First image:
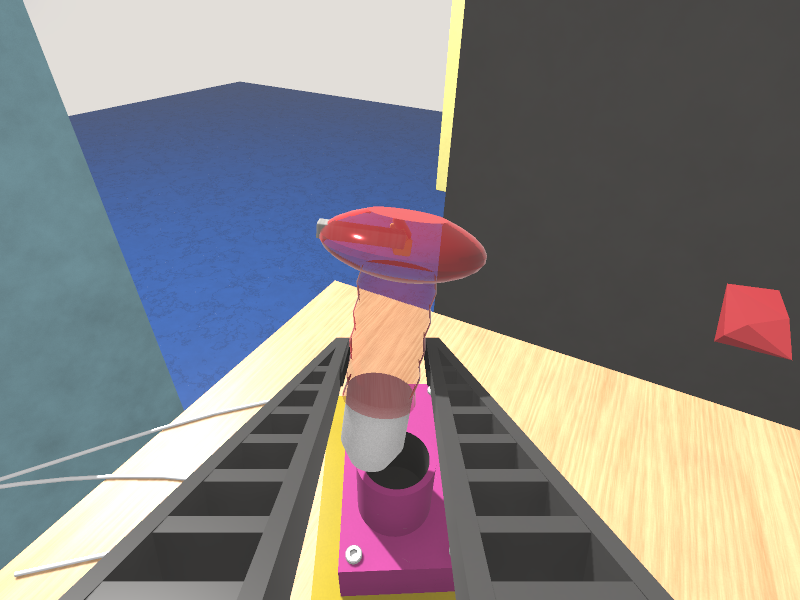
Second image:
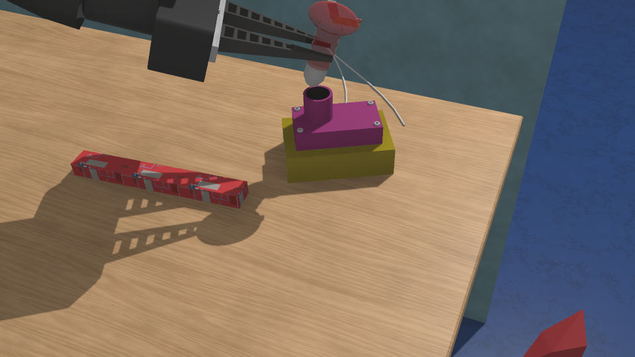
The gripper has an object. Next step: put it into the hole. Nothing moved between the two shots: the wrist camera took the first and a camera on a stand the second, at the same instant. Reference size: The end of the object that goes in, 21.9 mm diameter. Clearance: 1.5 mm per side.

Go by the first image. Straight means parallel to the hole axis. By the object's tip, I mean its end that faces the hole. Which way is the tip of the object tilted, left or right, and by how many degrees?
Left, 7 degrees
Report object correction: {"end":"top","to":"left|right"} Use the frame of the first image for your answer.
{"end":"top","to":"left"}
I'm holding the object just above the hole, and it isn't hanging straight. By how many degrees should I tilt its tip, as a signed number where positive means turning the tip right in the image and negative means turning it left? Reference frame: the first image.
7°
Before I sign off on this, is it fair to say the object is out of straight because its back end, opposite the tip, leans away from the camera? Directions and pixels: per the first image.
Yes
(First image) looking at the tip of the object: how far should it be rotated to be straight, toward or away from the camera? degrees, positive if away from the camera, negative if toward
+17°
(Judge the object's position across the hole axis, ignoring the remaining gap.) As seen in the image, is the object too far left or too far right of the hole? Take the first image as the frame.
Too far left
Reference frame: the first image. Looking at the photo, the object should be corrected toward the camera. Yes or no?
No
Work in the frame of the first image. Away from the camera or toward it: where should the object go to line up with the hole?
Away from it
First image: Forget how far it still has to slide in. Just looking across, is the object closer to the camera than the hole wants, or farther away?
closer
